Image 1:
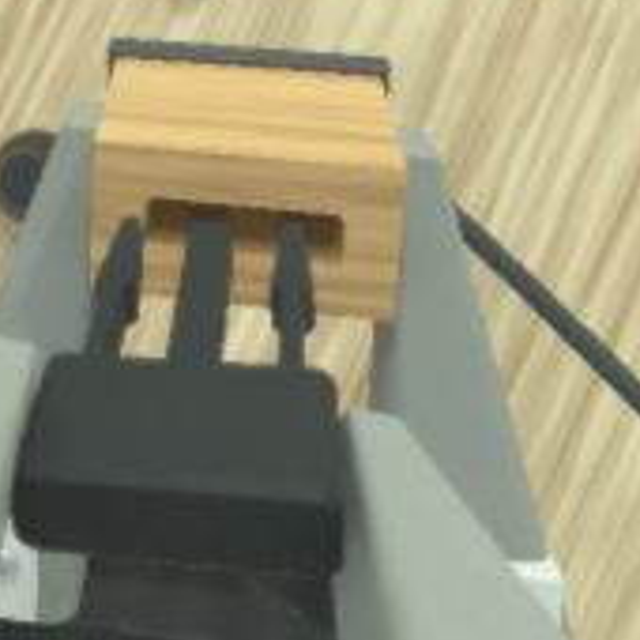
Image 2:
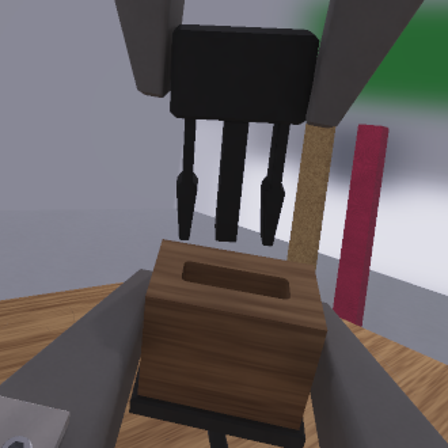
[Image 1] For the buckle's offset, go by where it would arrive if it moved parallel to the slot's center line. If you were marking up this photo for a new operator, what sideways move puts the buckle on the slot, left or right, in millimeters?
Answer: Right, 3.7 mm
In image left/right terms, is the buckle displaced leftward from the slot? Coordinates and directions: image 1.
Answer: Yes
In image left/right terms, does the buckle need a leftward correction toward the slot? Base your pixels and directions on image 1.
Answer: No
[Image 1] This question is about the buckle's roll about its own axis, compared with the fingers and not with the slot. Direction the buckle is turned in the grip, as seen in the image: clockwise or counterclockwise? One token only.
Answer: counterclockwise
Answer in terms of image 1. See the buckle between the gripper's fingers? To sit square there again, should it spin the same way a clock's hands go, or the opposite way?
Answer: It should spin the same way as a clock's hands, by 11.5°.
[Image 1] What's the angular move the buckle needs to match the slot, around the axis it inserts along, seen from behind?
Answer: 5.6 degrees clockwise
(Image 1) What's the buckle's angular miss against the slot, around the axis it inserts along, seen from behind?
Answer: 5.6 degrees counterclockwise
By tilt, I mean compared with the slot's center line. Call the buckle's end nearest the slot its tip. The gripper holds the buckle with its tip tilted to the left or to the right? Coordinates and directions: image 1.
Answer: The tip is tilted to the right.
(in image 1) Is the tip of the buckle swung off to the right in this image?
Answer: Yes.
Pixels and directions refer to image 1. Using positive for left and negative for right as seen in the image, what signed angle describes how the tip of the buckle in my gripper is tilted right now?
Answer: -2.9°
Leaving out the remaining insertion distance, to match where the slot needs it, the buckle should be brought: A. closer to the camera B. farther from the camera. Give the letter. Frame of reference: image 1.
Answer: B
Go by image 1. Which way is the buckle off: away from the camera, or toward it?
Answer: toward
